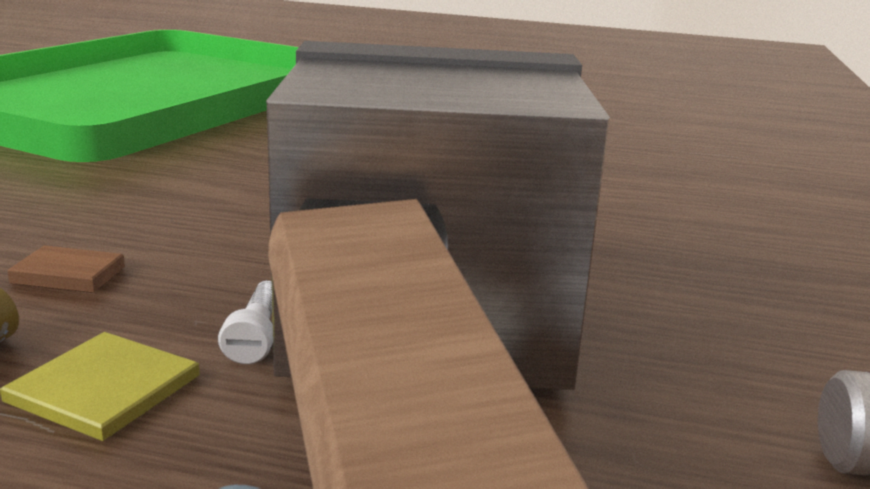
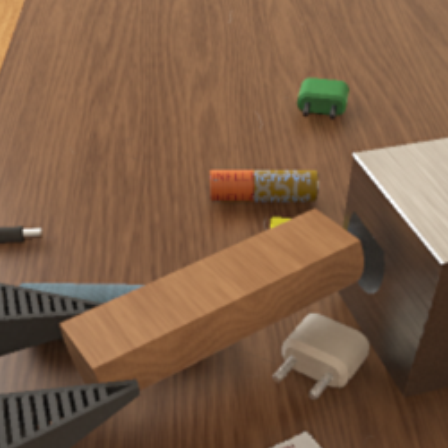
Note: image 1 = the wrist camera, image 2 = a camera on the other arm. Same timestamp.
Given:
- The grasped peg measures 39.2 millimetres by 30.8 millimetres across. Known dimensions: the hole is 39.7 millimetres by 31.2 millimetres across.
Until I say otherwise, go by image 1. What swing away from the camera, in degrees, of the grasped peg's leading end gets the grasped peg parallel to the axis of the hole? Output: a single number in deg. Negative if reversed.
+1

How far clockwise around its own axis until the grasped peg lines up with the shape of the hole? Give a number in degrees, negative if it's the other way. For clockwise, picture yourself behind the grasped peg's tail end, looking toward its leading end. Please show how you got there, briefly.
Across its leading end, its midline runs from [269, 257] to [430, 239]
Matched to the hole, that would run from [268, 253] to [430, 242]
So it's rolled about 3° counterclockwise
So: +3

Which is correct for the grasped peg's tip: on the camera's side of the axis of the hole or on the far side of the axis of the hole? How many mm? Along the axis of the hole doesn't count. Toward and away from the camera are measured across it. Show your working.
Image 1: leading end at [351, 248], hole at [370, 243]
Image 2: leading end at [336, 244], hole at [365, 251]
Let g be the gap along the axis, d the offset away from image 1's camera, and s the offset to the right in image 1
s ≈ -4.3 mm
In image 1 it looks 2.0 mm out along the axis: 0.39 g + 0.92 d + 0.02 s = 2.0
In image 2 it looks 12.3 mm out along the axis: 0.91 g + 0.32 d - 0.26 s = 12.3
Solving: g = 13.5 mm, d = -3.5 mm
So: 3.5 mm to the camera's side

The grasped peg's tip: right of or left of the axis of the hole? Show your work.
Leading end at [351, 248], hole at [370, 243]
Gap along the axis ≈ 13.5 mm
Pushed straight in, it lands at [356, 227]
Its miss has a component of 16.8 px left
Scale that way ≈ 3.94 px/mm
Offset = 16.8 / 3.94 = 4.3 mm
So: Left

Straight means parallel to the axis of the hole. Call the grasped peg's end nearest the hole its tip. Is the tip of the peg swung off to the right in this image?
No.

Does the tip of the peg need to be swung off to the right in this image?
Yes.
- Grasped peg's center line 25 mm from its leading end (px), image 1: [371, 300]
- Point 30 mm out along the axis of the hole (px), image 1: [360, 294]
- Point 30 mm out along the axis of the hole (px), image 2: [304, 262]
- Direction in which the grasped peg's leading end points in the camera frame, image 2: [0.84, -0.45, 0.31]
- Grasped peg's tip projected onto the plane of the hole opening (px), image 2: [363, 239]
